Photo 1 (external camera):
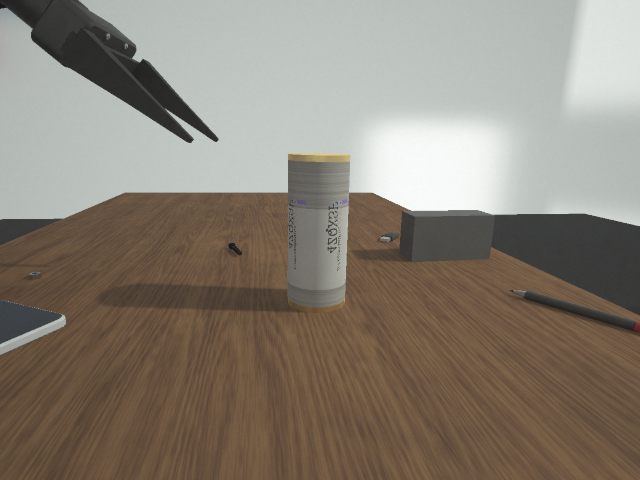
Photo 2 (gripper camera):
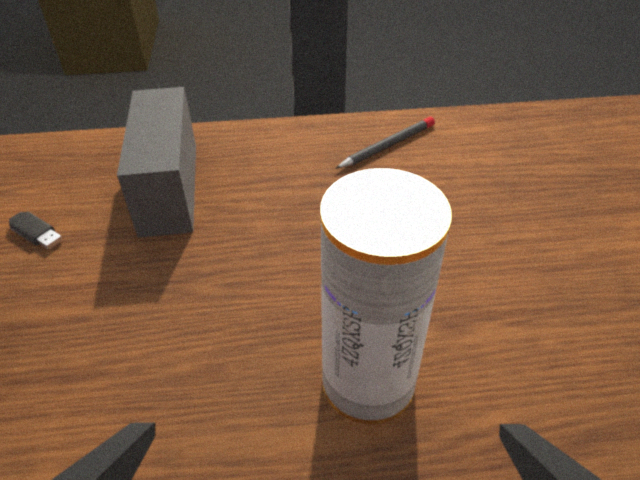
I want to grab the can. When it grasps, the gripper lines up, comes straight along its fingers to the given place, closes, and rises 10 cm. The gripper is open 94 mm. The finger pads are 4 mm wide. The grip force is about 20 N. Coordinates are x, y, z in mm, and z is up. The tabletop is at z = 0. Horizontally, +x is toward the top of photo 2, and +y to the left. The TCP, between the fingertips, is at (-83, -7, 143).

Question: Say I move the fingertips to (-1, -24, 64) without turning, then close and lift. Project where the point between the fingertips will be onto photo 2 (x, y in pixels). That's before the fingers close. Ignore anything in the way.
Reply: (360, 344)

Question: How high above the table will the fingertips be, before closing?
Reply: 64 mm

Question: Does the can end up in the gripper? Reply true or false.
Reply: false
